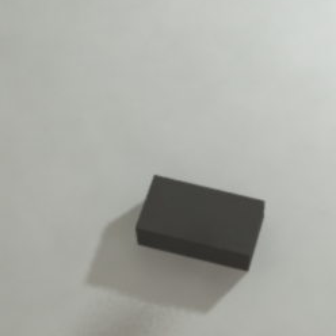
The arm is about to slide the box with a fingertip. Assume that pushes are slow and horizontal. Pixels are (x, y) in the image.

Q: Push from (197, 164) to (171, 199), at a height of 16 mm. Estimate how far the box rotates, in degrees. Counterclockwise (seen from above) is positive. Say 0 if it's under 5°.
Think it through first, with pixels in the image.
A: In the image, it goes mostly down.
The center of mass is at (201, 222).
The push's line passes left of the center of mass.
Pushing down, left of the center of mass, turns it counterclockwise.
Answer: 31
